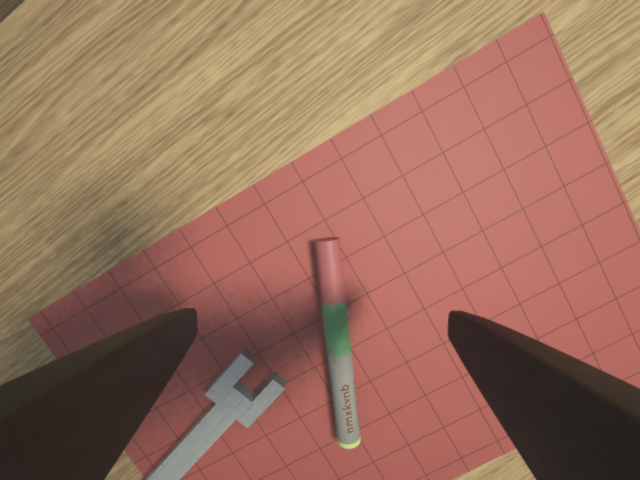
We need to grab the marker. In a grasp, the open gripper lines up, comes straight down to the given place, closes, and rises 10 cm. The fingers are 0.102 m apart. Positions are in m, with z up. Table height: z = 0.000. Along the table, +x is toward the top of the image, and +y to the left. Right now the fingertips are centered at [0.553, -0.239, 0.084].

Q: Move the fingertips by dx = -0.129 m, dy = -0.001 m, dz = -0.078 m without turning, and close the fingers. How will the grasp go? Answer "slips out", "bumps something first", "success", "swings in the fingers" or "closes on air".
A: closes on air

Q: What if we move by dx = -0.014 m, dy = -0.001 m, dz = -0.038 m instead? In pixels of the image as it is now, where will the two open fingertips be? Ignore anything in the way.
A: [226, 317] and [420, 319]

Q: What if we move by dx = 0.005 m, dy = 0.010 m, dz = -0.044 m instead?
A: [209, 280] and [399, 281]
